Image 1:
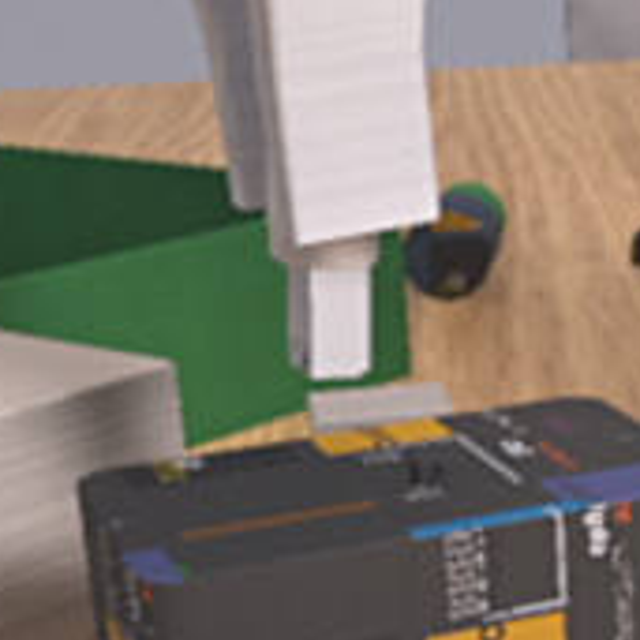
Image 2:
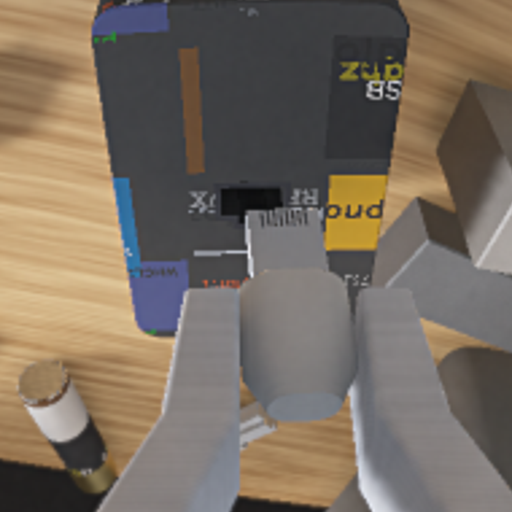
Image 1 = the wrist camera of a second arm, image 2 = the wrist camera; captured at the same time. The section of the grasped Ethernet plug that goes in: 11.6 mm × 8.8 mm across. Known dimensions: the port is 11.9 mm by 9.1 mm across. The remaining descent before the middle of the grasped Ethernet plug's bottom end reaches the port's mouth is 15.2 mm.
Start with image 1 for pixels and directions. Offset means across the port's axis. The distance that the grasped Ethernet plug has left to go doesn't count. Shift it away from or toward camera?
Toward

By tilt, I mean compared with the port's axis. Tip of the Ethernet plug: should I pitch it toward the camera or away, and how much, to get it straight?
Away, 3°

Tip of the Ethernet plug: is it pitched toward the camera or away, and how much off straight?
Toward, 3°

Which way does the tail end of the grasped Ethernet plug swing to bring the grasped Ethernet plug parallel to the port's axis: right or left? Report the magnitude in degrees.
Left, 4°

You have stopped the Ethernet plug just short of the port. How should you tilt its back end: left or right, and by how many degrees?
Left, 4°
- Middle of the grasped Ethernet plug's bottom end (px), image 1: (324, 370)
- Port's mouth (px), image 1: (400, 474)
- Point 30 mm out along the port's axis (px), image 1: (383, 261)
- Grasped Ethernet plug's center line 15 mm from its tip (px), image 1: (323, 260)
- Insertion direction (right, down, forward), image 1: [0.04, 0.94, 0.35]
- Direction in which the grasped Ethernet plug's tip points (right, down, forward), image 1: [-0.03, 0.96, 0.28]
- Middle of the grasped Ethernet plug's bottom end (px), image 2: (281, 221)
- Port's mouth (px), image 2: (252, 201)
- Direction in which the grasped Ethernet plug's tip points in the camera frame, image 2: [-0.04, -0.85, 0.52]
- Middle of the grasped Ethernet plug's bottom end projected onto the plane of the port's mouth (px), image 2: (275, 165)
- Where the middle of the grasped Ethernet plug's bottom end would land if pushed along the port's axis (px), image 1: (334, 476)

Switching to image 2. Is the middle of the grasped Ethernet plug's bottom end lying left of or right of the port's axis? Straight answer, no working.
Right

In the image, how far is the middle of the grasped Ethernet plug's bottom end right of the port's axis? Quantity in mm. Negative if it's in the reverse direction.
5

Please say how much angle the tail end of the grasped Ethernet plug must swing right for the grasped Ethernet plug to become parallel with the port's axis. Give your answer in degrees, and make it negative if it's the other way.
-1
